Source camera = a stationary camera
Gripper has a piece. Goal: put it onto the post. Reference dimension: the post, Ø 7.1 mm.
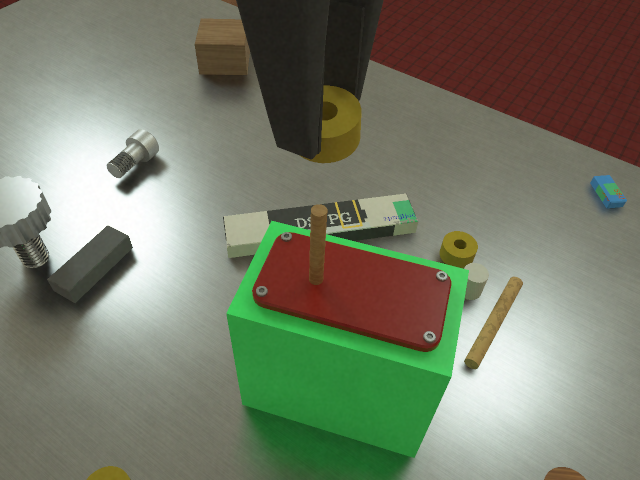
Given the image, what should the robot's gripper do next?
Tilt the piece's top 3° right and 7° away from the camera, pivoting on its lower end. Shift the piece 1.0 mm left. Then slide it straight on.
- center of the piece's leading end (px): (325, 137)
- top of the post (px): (319, 210)
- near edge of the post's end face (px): (318, 216)
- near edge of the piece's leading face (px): (324, 163)
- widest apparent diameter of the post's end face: 16 px
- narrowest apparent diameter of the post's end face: 12 px
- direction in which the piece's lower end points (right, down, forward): [0.03, 0.55, 0.83]
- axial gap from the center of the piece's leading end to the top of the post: 40.2 mm
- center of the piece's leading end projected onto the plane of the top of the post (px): (321, 211)
